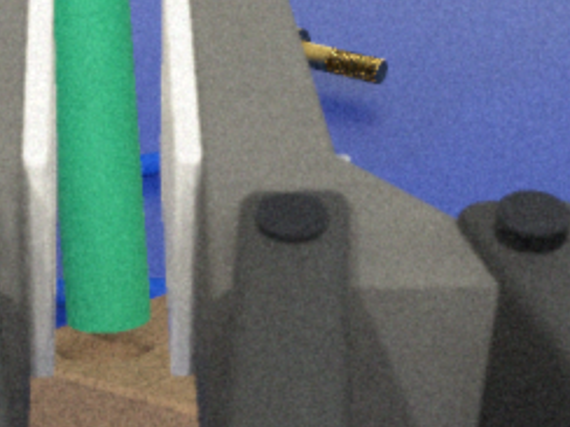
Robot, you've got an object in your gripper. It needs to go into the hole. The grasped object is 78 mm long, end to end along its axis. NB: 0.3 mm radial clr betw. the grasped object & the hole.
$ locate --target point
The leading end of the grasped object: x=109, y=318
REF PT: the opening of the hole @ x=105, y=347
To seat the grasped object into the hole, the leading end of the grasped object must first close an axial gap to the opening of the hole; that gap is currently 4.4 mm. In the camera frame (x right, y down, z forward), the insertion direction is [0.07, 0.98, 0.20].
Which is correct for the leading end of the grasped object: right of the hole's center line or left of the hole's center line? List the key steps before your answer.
Tip at x=109, y=318, hole at x=105, y=347
Gap along the axis ≈ 4.4 mm
Pushed straight in, it lands at x=110, y=345
Its miss has a component of 5.8 px right
Scale that way ≈ 6.21 px/mm
Offset = 5.8 / 6.21 = 0.9 mm
Final answer: right
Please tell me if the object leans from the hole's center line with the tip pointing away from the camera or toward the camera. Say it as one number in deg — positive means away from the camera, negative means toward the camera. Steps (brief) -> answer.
Tip at x=109, y=318
30 mm back along its center line: x=95, y=137
If it were straight, that would be at x=97, y=136
The difference has a component of 1.6 px toward the camera
At about 1.16 px/mm, that's 1.6 / 1.16 = 1.4 mm
Its tail end leans asin(1.4 / 30) = 3° that way, so its tip points away from the camera
Final answer: 3
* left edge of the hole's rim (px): x=61, y=350
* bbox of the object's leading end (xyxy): [67, 305, 150, 332]
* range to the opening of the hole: 30.7 cm
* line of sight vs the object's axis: 71 degrees
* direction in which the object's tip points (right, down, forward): [0.08, 0.97, 0.24]
